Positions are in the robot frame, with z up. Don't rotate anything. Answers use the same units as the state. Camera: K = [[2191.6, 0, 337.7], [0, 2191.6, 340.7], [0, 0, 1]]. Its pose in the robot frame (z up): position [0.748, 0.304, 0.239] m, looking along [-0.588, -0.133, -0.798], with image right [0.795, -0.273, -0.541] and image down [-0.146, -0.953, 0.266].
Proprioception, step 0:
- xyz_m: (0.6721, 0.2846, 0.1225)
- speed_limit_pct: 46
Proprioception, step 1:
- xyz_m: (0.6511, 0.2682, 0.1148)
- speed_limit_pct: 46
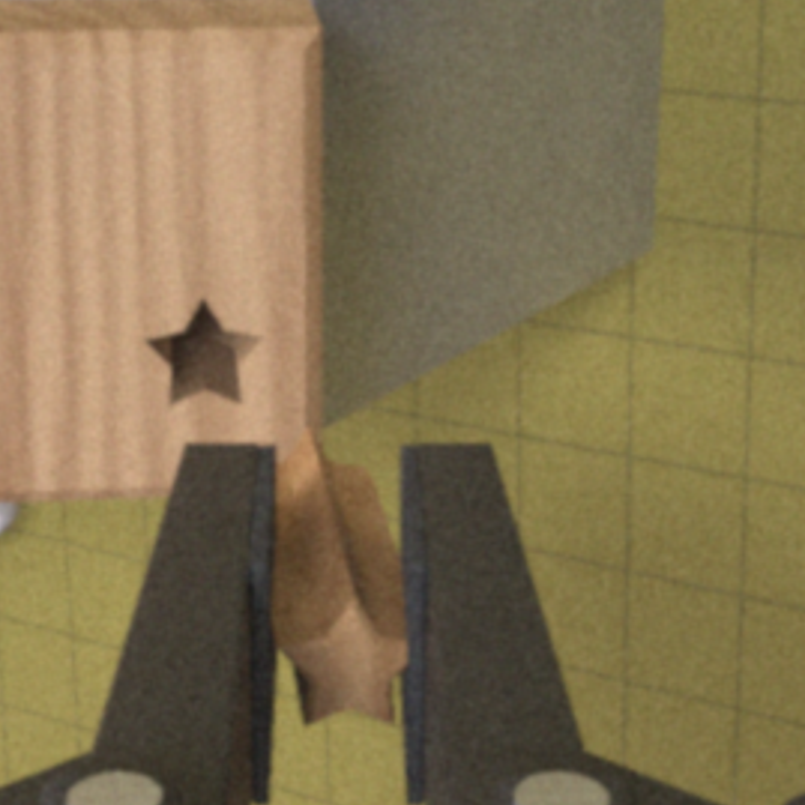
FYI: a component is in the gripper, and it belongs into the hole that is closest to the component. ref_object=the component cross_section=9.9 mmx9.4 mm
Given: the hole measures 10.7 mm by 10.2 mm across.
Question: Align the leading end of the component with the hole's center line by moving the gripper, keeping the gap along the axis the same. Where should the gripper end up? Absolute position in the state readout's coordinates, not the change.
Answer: (0.6466, 0.2728, 0.1193)
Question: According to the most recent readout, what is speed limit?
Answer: 46%
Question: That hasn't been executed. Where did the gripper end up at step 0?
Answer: (0.6721, 0.2846, 0.1225)
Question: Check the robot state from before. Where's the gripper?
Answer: (0.6511, 0.2682, 0.1148)
